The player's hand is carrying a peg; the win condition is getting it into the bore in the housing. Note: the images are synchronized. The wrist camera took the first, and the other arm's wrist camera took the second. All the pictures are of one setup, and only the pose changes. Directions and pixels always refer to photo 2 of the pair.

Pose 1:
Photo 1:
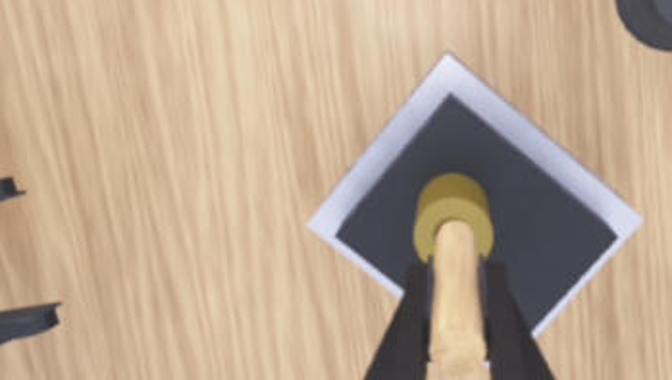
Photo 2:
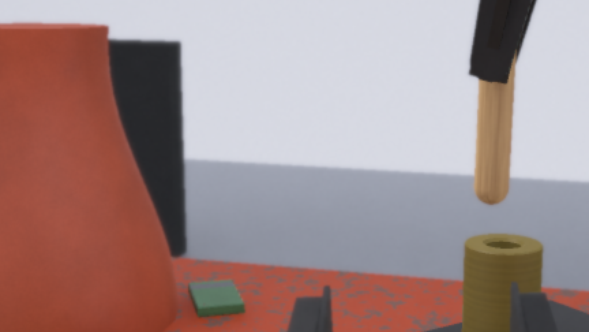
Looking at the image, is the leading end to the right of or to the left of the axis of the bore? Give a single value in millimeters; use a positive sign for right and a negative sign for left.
-3.7
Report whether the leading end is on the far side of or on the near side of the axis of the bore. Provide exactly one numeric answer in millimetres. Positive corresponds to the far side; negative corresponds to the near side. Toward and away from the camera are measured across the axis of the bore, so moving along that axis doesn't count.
+0.9
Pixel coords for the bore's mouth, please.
(503, 243)

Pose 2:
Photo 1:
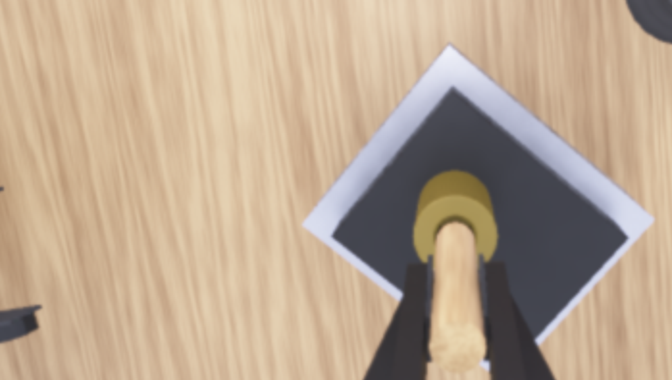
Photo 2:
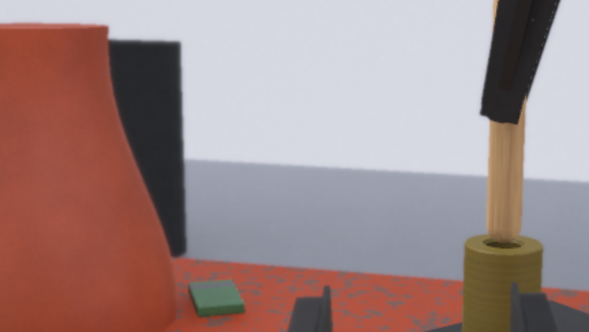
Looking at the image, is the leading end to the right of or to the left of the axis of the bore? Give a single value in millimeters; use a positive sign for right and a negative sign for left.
-0.1
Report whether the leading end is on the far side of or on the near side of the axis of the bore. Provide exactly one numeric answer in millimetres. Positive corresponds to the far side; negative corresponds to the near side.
0.0
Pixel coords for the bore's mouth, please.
(503, 243)

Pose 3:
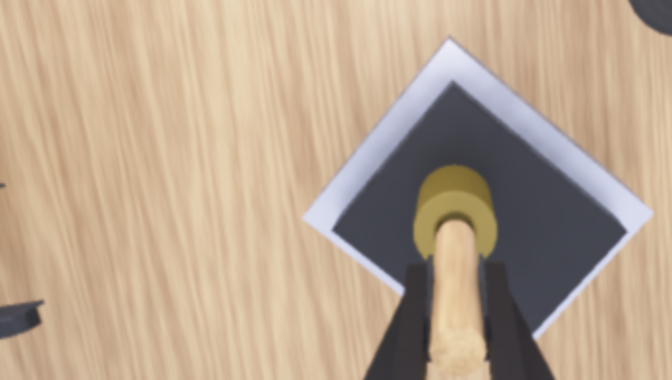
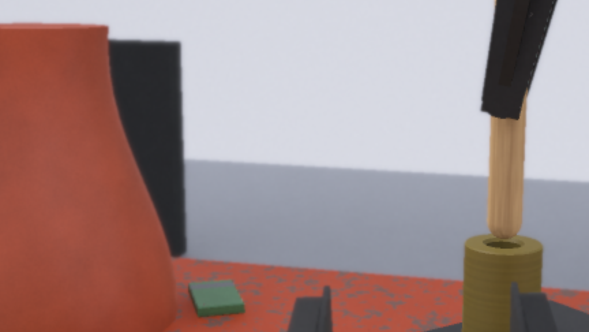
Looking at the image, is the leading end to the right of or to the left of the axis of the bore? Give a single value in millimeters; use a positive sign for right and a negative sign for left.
0.0
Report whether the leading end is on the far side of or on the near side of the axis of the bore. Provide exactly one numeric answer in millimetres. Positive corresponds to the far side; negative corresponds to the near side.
0.0
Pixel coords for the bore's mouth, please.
(503, 243)

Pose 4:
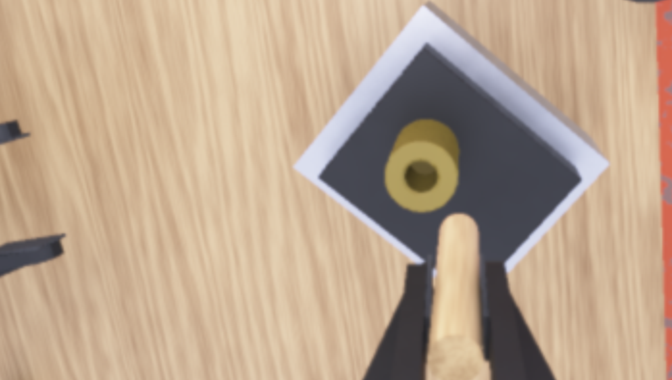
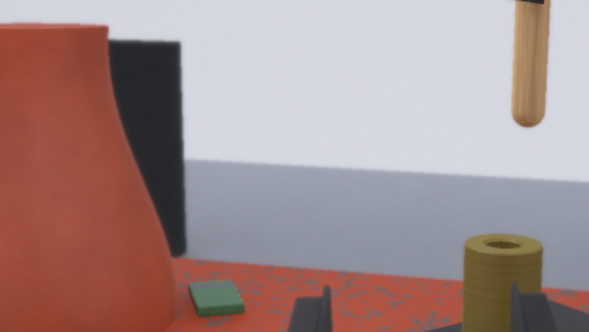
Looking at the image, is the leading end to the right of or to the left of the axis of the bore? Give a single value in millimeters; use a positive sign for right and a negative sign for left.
+5.0
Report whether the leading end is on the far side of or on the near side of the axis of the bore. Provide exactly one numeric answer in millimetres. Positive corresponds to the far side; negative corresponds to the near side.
+10.4
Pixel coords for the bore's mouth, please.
(503, 243)
